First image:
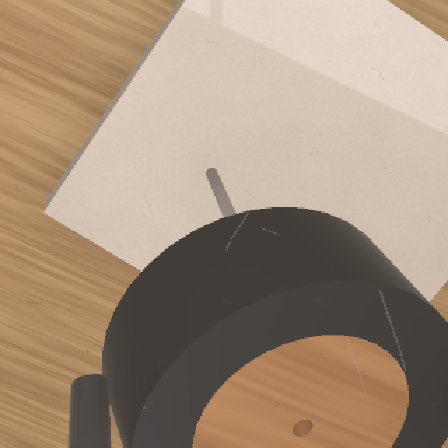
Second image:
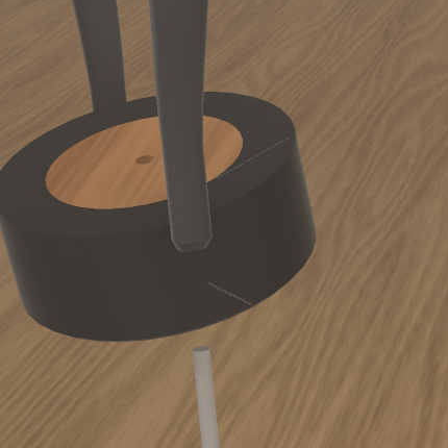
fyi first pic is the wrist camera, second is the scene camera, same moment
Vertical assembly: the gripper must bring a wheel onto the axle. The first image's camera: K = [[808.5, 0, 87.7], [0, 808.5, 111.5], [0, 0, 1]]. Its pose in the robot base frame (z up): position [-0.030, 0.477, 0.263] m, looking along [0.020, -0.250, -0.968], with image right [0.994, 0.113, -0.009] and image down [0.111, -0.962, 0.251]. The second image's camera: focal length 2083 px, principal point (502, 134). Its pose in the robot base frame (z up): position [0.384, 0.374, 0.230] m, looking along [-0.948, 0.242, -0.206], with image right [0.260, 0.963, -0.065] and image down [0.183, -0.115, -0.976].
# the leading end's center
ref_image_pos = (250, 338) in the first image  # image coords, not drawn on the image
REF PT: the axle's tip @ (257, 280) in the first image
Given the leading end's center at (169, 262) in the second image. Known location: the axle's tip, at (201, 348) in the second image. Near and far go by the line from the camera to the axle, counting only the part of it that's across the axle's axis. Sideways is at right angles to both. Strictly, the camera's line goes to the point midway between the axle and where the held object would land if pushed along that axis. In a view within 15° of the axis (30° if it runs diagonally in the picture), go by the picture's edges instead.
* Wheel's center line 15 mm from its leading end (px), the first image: (285, 397)
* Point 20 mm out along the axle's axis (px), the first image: (279, 332)
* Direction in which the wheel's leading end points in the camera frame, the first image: [-0.20, -0.40, 0.89]
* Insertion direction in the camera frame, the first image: [0.01, -0.25, 0.97]
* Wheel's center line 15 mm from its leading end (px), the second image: (152, 191)
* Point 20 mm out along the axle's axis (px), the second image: (190, 244)
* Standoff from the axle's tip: 16.2 mm
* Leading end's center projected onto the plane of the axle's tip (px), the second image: (178, 346)
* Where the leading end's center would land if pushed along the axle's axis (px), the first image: (235, 295)
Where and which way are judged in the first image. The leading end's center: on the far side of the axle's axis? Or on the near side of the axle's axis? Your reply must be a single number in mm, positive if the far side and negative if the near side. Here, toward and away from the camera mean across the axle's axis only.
1.5
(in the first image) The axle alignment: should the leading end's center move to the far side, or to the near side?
Near side
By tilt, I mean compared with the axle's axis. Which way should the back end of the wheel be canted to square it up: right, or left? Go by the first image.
It should be canted left.
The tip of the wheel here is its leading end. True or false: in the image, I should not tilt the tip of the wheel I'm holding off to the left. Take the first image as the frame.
True
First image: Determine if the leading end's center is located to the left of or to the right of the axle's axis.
Left
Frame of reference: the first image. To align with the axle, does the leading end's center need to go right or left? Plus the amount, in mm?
5.2 mm right
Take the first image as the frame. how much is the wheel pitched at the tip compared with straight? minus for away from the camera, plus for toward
+13°
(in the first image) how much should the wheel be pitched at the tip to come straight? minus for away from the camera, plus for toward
-13°
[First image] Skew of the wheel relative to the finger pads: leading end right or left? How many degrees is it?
12 deg left
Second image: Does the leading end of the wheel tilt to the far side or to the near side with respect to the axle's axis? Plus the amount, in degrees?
14 deg to the far side
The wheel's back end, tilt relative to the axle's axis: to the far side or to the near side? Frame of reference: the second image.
Near side
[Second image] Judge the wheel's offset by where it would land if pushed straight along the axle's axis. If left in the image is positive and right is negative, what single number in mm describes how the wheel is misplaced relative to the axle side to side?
+4.1 mm
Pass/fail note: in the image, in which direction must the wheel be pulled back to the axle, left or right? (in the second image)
Right
